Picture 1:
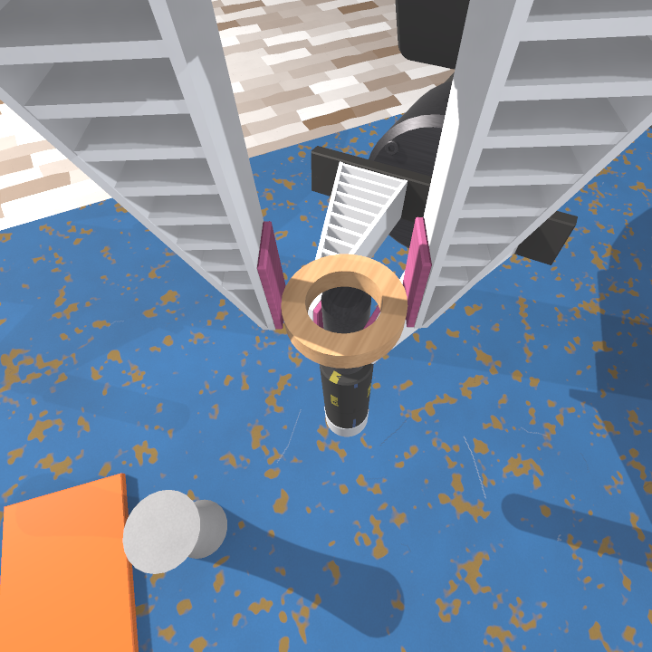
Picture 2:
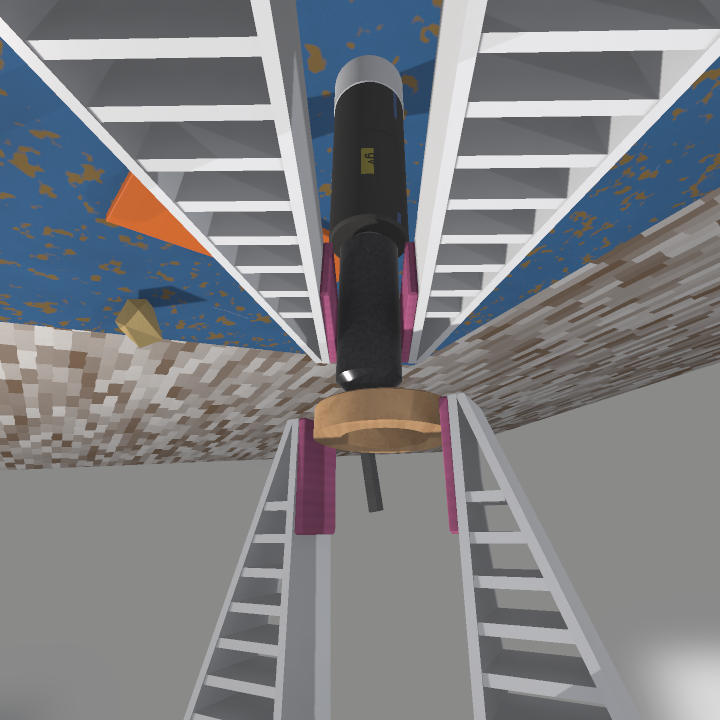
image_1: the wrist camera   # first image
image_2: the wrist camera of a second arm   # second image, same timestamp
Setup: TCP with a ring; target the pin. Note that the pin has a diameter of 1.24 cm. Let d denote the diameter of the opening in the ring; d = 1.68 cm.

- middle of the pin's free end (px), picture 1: (346, 293)
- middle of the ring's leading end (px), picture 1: (344, 315)
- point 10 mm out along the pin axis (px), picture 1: (345, 265)
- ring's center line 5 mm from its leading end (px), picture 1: (343, 302)
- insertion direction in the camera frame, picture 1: [0.05, 0.55, 0.84]
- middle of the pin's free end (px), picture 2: (369, 390)
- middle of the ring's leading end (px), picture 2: (383, 410)
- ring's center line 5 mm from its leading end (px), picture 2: (384, 435)
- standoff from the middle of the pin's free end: 1.6 mm
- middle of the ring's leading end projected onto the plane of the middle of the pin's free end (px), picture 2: (383, 402)
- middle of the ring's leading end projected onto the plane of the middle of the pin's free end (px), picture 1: (344, 319)
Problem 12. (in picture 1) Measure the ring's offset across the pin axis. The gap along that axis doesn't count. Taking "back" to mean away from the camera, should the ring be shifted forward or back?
back
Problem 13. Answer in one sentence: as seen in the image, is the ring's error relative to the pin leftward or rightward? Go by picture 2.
Its error is rightward.
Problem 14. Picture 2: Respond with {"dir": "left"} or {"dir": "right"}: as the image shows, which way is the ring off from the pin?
{"dir": "right"}
